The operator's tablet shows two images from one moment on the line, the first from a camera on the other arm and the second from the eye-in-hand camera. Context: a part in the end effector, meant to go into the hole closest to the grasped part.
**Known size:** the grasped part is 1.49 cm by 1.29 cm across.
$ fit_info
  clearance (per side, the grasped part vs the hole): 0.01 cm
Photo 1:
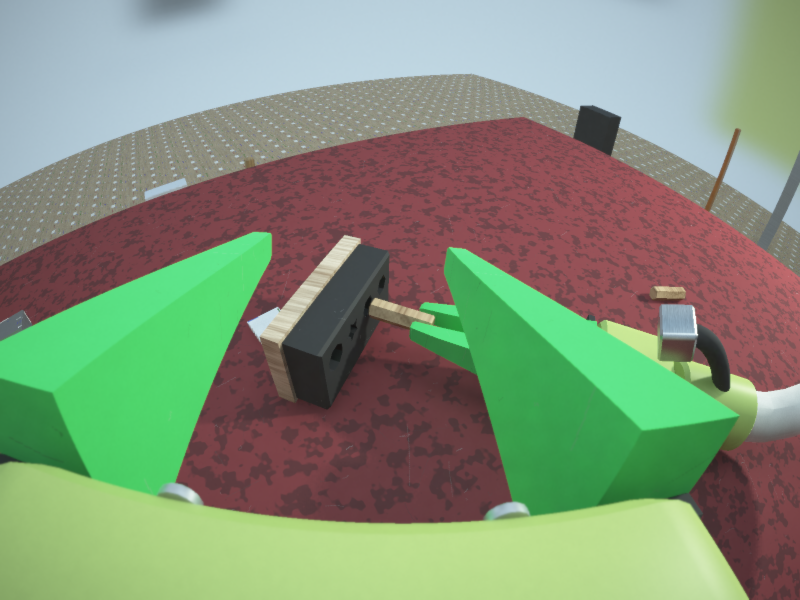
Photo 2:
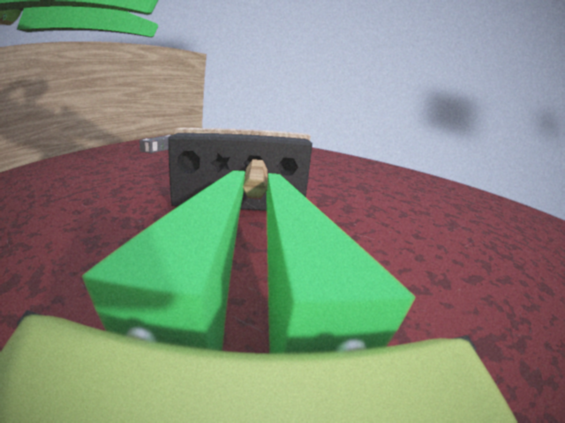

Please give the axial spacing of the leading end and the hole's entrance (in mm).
2.0 mm
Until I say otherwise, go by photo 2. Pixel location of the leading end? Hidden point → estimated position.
[256, 168]
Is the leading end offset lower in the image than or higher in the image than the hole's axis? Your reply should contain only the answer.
lower
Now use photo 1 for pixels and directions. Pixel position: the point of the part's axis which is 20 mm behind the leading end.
[398, 315]
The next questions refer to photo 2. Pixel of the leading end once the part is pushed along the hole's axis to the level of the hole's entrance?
[256, 167]
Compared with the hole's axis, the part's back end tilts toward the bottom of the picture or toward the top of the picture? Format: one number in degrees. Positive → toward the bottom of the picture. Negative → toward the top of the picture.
1
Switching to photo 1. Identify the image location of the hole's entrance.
[368, 306]
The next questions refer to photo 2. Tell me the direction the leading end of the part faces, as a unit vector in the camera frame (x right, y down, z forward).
[-0.07, -0.42, 0.91]
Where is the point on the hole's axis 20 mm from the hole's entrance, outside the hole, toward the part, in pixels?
[253, 171]
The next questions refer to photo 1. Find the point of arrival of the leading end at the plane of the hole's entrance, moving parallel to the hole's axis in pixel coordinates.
[369, 306]
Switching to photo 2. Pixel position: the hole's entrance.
[254, 164]
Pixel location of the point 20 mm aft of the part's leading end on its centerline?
[256, 176]
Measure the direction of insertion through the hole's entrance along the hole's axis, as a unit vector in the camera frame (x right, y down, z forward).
[-0.08, -0.40, 0.91]
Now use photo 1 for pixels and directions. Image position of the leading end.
[371, 307]
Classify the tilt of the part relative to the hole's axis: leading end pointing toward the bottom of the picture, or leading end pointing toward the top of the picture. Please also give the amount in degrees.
up, 1 degree
